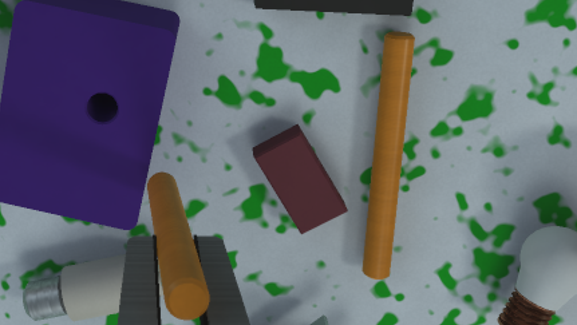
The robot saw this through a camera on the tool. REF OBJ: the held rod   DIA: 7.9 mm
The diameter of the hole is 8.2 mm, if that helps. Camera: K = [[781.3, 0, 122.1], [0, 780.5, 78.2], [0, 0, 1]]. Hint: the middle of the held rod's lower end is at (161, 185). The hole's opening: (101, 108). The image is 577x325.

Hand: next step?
Swing the held rod's back end 5 degrees left and 9 degrees farther from the camera, pivoting on its leading end. Shift the held rod 20.8 mm left and 16.1 mm closer to the camera. Then guide it straight in.
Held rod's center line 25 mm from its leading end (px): (168, 214)
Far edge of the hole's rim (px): (98, 122)
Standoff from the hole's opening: 0.7 mm
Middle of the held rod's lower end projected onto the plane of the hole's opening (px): (161, 184)
